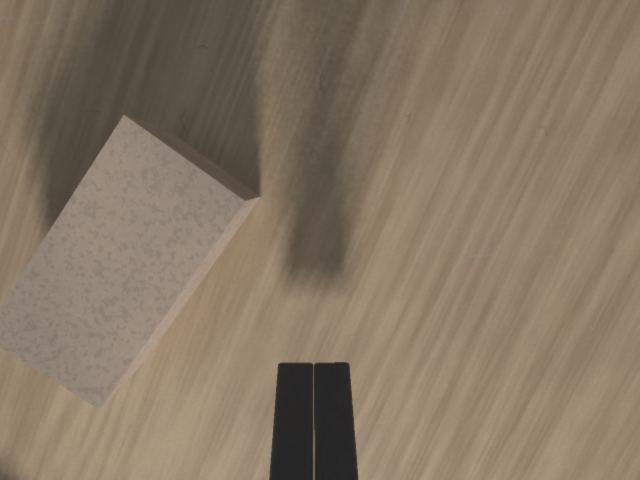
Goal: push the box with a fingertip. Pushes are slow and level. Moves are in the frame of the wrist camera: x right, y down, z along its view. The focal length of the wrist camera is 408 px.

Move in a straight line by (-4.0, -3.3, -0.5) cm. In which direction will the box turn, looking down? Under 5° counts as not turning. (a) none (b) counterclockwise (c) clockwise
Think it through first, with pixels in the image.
The push goes from (313, 368) to (170, 256).
In the image, it goes mostly left.
The center of mass is at (136, 258).
The push's line passes above the center of mass.
Pushing left, above the center of mass, turns it counterclockwise.
Answer: b

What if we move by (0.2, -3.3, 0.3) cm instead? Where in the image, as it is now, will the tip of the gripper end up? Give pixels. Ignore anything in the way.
(321, 255)
